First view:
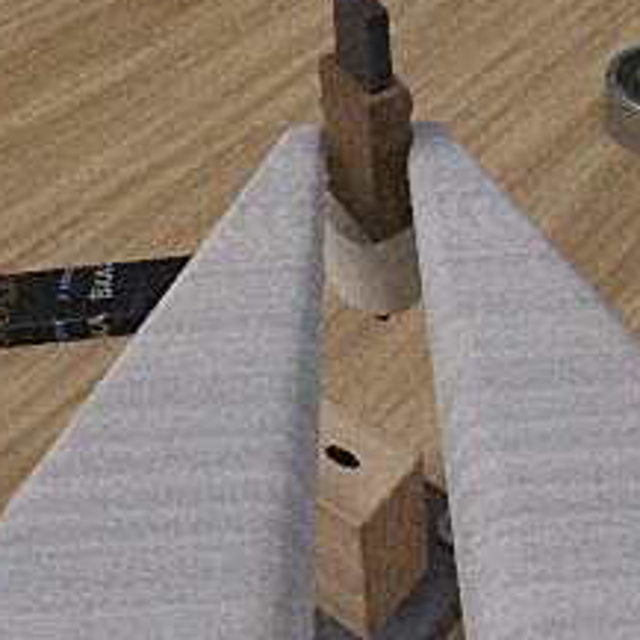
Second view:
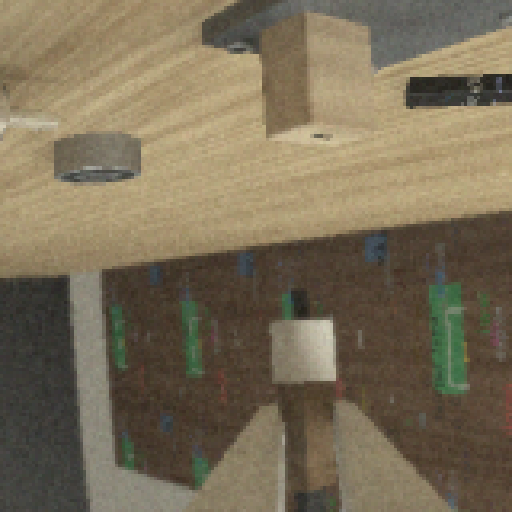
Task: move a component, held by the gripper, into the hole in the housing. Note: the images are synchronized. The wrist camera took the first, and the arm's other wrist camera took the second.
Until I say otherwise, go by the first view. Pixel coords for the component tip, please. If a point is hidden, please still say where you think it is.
(375, 306)
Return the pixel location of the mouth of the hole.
(342, 456)
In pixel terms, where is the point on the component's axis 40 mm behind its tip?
(362, 44)
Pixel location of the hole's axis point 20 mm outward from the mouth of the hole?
(332, 343)
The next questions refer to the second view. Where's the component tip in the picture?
(300, 290)
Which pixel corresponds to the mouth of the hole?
(321, 136)
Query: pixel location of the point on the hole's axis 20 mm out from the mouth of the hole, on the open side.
(328, 239)
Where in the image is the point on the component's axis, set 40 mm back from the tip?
(311, 507)
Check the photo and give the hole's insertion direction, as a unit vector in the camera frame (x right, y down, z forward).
[-0.06, -1.00, 0.01]
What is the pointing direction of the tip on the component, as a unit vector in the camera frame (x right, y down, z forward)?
[-0.05, -0.99, 0.13]
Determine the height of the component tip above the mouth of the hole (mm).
29.6 mm
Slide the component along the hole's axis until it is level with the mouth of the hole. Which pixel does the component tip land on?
(290, 133)
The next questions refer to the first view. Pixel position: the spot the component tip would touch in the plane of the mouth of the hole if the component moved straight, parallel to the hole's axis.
(387, 481)
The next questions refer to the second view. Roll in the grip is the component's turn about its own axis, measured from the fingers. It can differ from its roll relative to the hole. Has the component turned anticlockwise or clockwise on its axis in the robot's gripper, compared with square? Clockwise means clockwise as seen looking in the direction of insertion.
Anticlockwise
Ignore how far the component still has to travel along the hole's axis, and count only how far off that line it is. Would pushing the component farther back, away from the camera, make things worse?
No
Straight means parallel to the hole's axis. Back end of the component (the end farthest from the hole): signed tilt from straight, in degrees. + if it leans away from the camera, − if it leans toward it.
-7°
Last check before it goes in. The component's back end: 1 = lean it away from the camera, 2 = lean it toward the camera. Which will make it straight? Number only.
1
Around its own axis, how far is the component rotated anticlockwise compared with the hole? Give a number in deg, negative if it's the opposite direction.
-20
